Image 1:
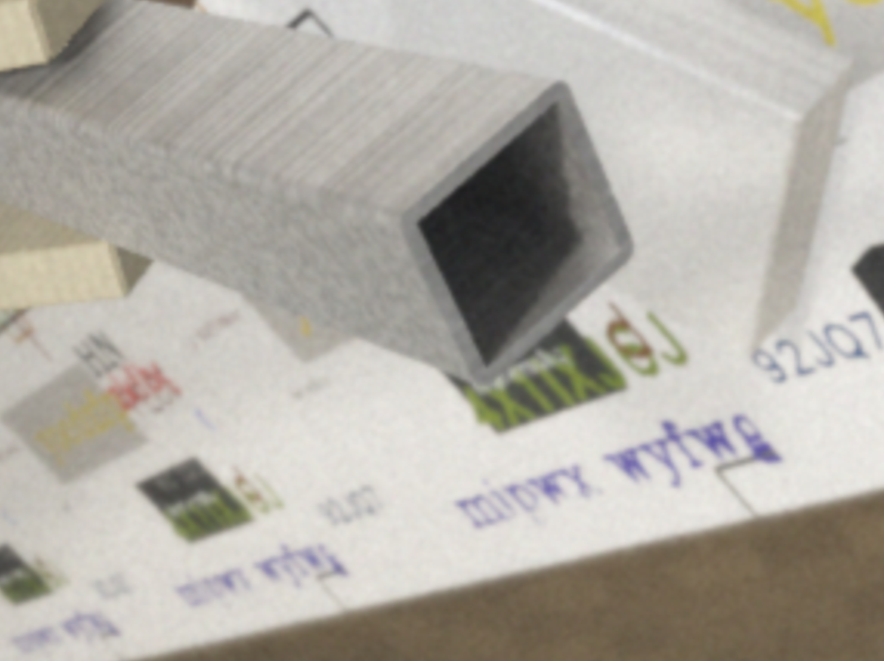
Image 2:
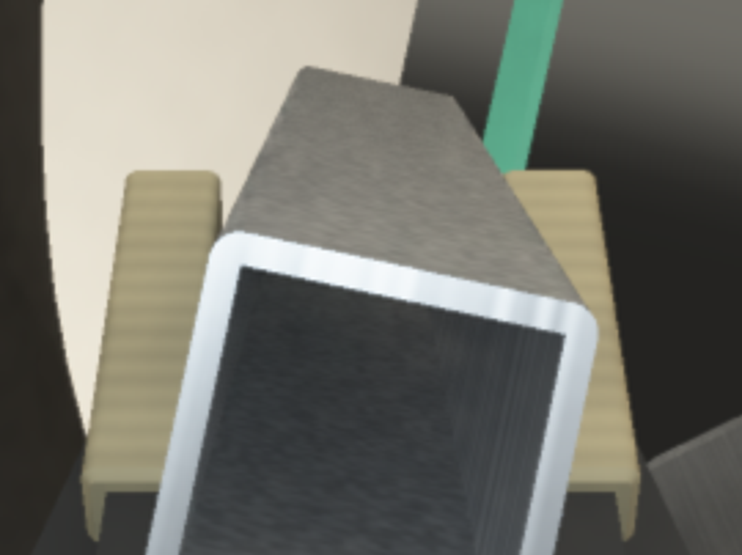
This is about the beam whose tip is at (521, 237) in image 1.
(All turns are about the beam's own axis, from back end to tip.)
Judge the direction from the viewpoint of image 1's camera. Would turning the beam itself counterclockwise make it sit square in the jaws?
No
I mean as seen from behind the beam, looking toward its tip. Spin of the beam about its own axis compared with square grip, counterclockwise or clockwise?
Clockwise
